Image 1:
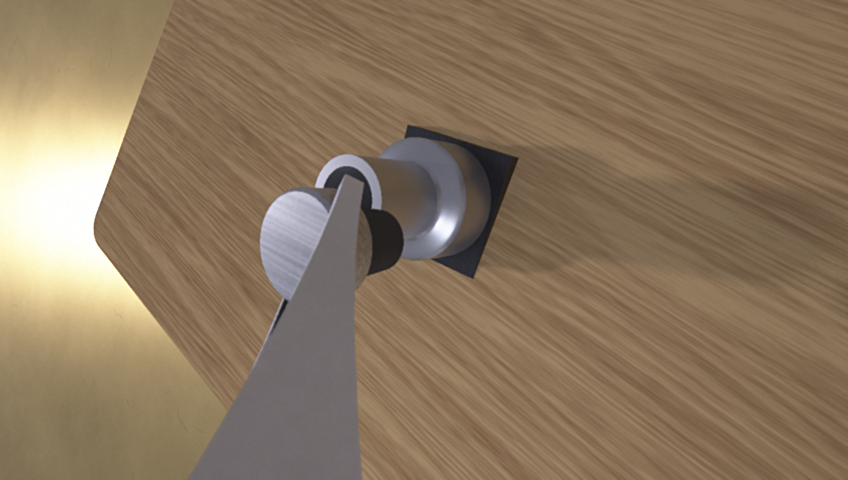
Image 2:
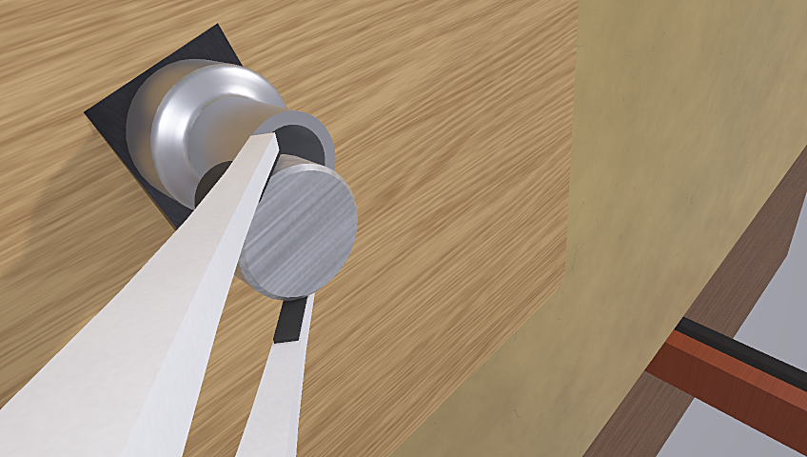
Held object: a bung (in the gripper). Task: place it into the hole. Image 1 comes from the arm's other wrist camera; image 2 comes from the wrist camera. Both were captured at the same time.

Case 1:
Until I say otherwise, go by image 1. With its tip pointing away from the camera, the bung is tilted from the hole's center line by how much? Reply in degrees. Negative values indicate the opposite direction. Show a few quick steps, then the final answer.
If it were straight, the bung would be seen about 39° from end-on
It's seen about 38° from end-on
Its rear end leans 39 - 38 = 1° closer to the camera, so its tip points farther from the camera
Answer: 1
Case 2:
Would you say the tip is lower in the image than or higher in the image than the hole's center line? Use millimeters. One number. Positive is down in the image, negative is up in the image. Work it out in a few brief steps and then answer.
Tip at [378, 240], hole at [346, 199]
Gap along the axis ≈ 3.8 mm
Pushed straight in, it lands at [387, 239]
Its miss has a component of 41.4 px down in the image
Scale that way ≈ 3.65 px/mm
Offset = 41.4 / 3.65 = 11.3 mm
Answer: 11.3
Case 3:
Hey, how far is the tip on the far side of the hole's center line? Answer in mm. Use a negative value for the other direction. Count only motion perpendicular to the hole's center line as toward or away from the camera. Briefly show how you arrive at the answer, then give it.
Image 1: tip at [378, 240], hole at [346, 199]
Image 2: tip at [230, 197], hole at [291, 165]
Let g be the gap along the axis, d the offset away from image 1's camera, and s the offset downward in image 1
s ≈ 11.3 mm
In image 1 it looks -8.3 mm out along the axis: 0.67 g + 0.74 d - 0.04 s = -8.3
In image 2 it looks 10.9 mm across the axis (down is positive): -0.97 d - 0.23 s = 10.9
Solving: g = 3.7 mm, d = -13.9 mm
Answer: -13.9
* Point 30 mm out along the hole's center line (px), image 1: [258, 200]
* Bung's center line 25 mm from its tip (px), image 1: [308, 246]
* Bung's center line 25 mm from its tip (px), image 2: [294, 230]
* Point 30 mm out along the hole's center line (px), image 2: [372, 194]
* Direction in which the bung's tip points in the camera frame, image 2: [-0.67, -0.27, 0.69]
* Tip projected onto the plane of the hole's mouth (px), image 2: [222, 193]
